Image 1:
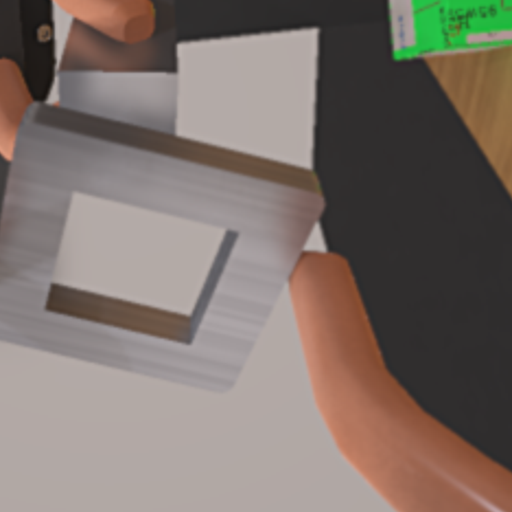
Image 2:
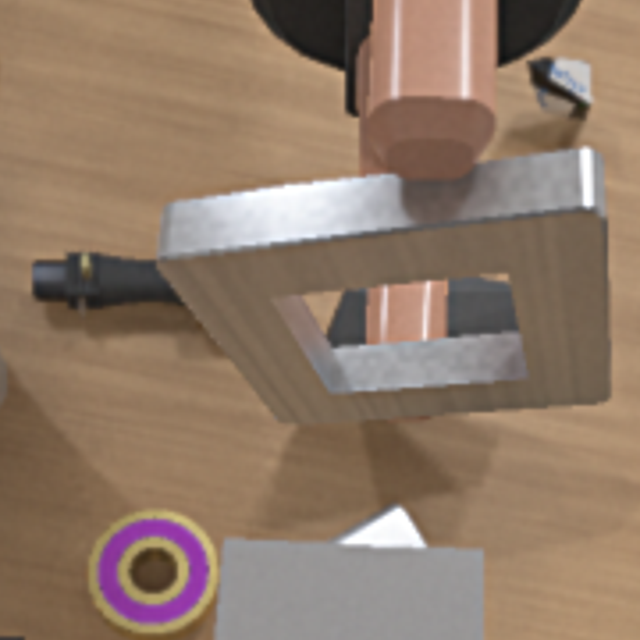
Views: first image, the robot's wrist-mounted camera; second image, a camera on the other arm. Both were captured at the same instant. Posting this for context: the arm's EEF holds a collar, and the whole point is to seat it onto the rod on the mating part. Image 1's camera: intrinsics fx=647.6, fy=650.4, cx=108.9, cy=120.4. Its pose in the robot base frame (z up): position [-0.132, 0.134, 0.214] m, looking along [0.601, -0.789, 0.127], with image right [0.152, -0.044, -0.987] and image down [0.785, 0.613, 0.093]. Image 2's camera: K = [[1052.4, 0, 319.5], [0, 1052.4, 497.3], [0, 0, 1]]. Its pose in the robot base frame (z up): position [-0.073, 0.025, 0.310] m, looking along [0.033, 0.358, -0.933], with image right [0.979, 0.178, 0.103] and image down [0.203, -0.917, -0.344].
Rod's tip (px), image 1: (117, 124)
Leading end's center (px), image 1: (138, 245)
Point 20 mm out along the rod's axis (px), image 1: (110, 198)
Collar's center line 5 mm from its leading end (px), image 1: (136, 271)
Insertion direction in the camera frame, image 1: [0.06, -0.51, 0.86]
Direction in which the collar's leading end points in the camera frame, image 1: [0.10, -0.50, 0.86]
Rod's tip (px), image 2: (353, 580)
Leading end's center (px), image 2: (408, 341)
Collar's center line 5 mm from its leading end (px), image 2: (409, 294)
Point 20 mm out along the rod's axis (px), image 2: (363, 364)
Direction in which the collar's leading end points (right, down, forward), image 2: [-0.04, 0.95, -0.32]
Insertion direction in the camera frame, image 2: [-0.05, 0.93, -0.35]
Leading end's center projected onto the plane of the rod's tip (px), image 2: (400, 595)
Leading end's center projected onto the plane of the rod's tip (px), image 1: (142, 146)

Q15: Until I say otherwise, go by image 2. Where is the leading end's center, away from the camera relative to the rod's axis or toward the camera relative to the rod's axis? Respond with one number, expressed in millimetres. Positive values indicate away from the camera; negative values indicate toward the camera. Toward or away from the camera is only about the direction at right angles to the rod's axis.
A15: +4

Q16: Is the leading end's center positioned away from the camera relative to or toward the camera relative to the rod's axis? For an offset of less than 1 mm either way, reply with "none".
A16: Away

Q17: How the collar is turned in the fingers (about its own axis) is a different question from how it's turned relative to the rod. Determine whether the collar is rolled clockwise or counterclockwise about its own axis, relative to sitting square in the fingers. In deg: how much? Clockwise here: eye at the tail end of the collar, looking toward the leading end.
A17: Clockwise, 14°

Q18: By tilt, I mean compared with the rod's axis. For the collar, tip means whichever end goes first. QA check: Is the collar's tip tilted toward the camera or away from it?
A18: The tip is tilted 2° away from the camera.

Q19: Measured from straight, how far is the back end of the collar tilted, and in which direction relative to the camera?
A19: 2°, toward the camera

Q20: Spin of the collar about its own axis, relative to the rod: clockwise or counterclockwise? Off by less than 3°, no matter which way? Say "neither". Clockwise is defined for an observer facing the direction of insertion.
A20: Clockwise
